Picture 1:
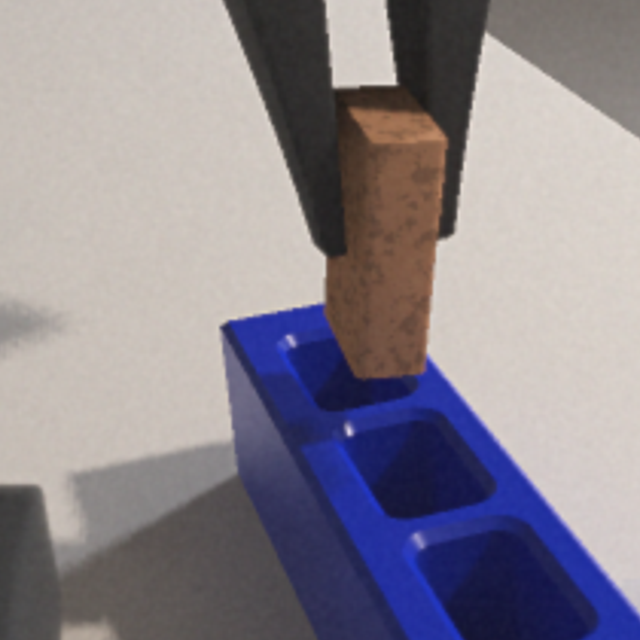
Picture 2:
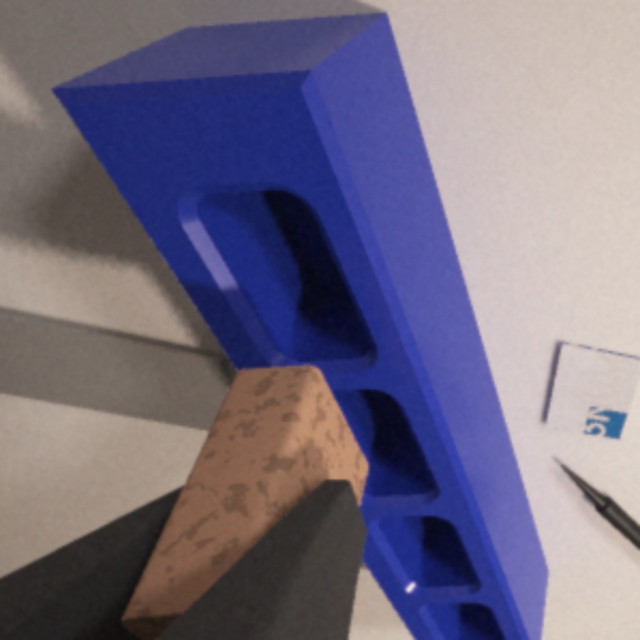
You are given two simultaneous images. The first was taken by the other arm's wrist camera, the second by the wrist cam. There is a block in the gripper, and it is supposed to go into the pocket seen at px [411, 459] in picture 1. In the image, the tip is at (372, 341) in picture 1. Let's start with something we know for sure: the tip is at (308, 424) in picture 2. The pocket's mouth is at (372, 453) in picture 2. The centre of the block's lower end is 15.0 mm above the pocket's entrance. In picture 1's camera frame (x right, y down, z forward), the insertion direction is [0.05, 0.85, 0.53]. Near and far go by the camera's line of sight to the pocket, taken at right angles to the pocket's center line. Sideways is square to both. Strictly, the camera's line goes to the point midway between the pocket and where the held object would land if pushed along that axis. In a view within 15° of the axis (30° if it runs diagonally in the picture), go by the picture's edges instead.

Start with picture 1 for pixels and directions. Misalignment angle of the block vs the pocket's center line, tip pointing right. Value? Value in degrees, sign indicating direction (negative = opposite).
-7

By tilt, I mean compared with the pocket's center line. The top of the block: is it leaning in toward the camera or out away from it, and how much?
In toward the camera, 2 degrees

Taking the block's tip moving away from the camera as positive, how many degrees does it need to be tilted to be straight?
-2°

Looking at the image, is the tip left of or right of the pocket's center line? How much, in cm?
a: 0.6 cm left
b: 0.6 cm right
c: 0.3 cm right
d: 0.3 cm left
a

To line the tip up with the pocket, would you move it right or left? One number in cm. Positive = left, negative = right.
-0.6

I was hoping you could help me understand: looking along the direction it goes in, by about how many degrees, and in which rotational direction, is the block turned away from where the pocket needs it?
3° clockwise

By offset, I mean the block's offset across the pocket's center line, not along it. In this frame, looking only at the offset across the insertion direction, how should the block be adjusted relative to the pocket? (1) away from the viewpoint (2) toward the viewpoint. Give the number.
2

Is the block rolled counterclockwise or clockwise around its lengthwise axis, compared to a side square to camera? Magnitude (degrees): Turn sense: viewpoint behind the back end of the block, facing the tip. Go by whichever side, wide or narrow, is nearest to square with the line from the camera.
counterclockwise, 17°

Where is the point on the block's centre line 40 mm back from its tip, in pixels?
(385, 152)

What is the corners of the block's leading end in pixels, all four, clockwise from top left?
(321, 310), (387, 305), (427, 374), (356, 380)

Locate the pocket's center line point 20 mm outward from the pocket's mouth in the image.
(407, 368)

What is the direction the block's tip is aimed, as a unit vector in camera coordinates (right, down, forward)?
[-0.06, 0.83, 0.55]

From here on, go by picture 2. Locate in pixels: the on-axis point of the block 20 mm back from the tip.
(281, 507)

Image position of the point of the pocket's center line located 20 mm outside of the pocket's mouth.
(345, 519)

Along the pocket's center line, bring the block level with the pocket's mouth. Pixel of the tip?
(334, 376)

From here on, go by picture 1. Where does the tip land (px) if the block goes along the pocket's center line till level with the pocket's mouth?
(376, 405)
